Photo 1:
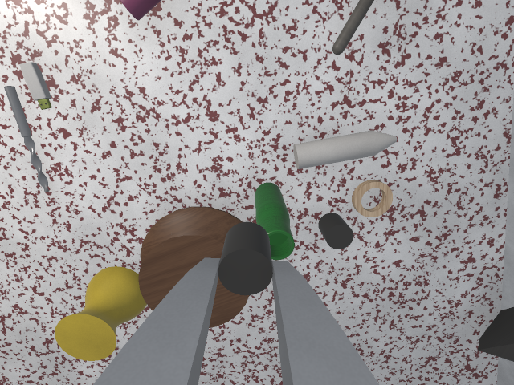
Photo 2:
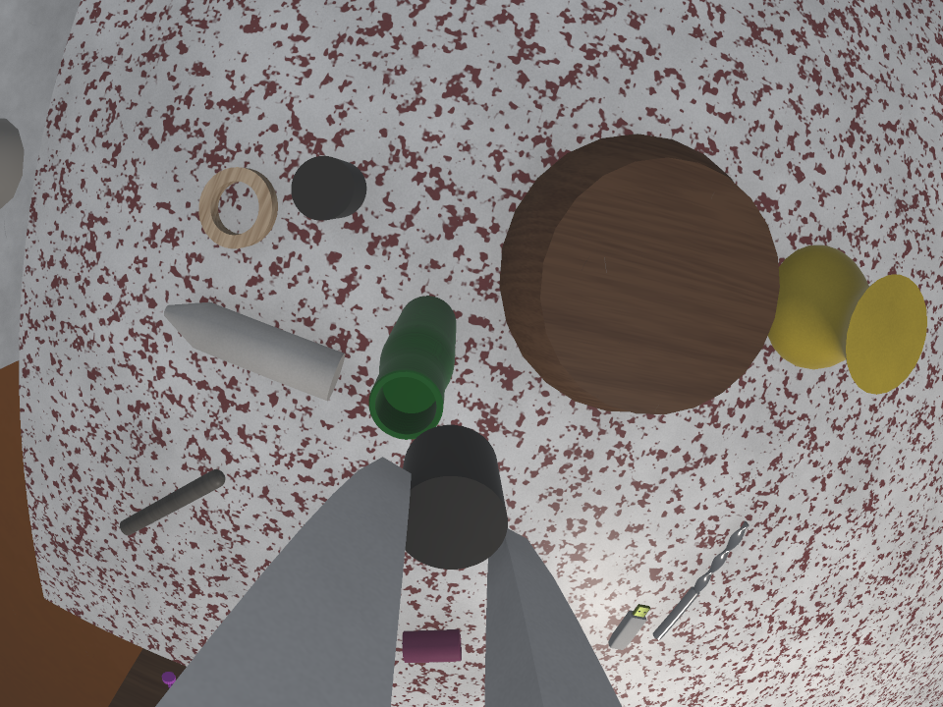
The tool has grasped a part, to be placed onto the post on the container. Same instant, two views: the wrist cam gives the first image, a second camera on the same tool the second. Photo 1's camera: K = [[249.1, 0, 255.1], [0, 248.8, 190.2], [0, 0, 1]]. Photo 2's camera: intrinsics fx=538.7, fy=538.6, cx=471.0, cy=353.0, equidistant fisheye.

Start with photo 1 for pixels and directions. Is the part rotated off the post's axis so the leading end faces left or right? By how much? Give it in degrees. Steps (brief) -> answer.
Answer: Leading end at [247, 241]
20 mm back along its center line: [246, 265]
If it were straight, that would be at [246, 264]
The difference has a component of 0.5 px left
At about 2.28 px/mm, that's 0.5 / 2.28 = 0.2 mm
Its back end leans asin(0.2 / 20) = 1° that way, so its leading end points right
Final answer: Right, 1°

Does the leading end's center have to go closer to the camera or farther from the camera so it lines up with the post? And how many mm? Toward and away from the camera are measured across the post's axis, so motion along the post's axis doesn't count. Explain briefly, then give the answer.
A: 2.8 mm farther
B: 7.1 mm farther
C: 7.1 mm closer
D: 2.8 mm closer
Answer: Photo 1: leading end at [247, 241], post at [277, 245]
Photo 2: leading end at [450, 467], post at [405, 406]
Let g be the gap along the axis, d the offset away from photo 1's camera, and s the offset to the right in photo 1
s ≈ -15.9 mm
In photo 1 it looks -4.7 mm out along the axis: 0.5 g + 0.86 d + 0.1 s = -4.7
In photo 2 it looks 11.6 mm out along the axis: 0.38 g - 0.91 d - 0.18 s = 11.6
Solving: g = 6.0 mm, d = -7.1 mm
Final answer: B

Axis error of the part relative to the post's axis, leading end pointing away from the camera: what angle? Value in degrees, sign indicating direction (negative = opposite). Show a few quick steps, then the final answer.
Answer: Leading end at [247, 241]
20 mm back along its center line: [246, 265]
If it were straight, that would be at [246, 264]
The difference has a component of 0.9 px farther from the camera
At about 1.98 px/mm, that's 0.9 / 1.98 = 0.5 mm
Its back end leans asin(0.5 / 20) = 1° that way, so its leading end points closer to the camera
Final answer: -1
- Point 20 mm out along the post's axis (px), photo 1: [282, 267]
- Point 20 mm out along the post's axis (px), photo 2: [396, 441]
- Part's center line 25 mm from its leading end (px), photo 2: [451, 523]
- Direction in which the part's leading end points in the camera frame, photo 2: [-0.04, -0.26, 0.96]
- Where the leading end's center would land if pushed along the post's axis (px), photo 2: [451, 456]
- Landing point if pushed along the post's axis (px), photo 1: [247, 236]
